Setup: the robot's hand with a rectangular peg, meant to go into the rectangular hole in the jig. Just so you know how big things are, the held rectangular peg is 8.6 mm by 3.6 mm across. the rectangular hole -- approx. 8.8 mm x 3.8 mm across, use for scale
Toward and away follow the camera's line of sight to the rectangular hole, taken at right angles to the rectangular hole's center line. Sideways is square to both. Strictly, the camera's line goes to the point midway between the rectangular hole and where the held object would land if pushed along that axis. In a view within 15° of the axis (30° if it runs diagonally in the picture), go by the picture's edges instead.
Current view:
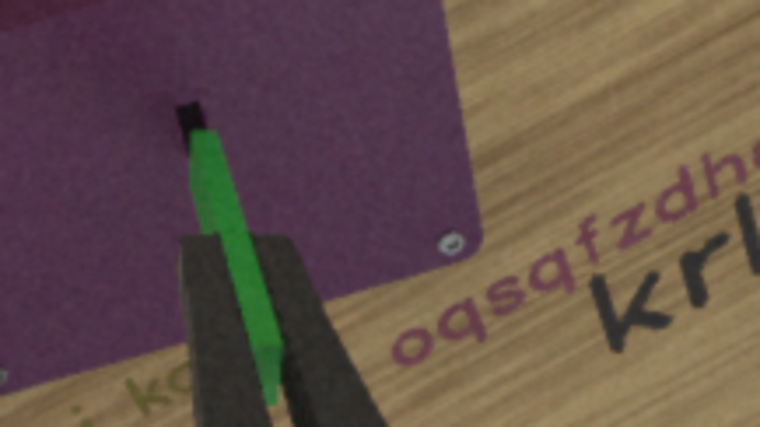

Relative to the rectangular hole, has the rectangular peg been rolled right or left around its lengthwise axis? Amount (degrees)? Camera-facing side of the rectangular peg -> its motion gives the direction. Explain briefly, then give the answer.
Across its tip, its midline runs from (190,156) to (214,156)
Matched to the rectangular hole, that would run from (190,160) to (214,153)
So it's rolled about 17° right
Final answer: 17 degrees right
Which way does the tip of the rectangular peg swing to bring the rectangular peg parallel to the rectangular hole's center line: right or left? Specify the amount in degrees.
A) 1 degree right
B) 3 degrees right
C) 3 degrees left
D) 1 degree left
C
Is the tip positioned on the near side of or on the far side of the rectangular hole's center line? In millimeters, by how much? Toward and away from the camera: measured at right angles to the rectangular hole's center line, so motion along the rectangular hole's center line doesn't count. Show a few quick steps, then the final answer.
Tip at (202,156), rectangular hole at (193,128)
Gap along the axis ≈ 3.8 mm
Pushed straight in, it lands at (196,141)
Its miss has a component of 12.9 px to the far side
Scale that way ≈ 5.35 px/mm
Offset = 12.9 / 5.35 = 2.4 mm
Final answer: 2.4 mm to the far side
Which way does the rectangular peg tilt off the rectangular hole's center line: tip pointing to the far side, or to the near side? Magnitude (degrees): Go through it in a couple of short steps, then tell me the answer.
Tip at (202,156)
30 mm back along its center line: (238,282)
If it were straight, that would be at (257,303)
The difference has a component of 24.1 px to the near side
At about 5.9 px/mm, that's 24.1 / 5.9 = 4.1 mm
Its back end leans asin(4.1 / 30) = 8° that way, so its tip points to the far side
Final answer: 8 degrees to the far side
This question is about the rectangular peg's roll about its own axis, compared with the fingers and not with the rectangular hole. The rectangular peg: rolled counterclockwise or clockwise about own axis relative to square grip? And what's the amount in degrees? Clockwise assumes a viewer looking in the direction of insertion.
0 degrees
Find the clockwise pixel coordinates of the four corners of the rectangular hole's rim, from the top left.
(174,109), (199,101), (212,147), (187,154)
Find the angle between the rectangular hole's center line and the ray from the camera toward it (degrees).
39
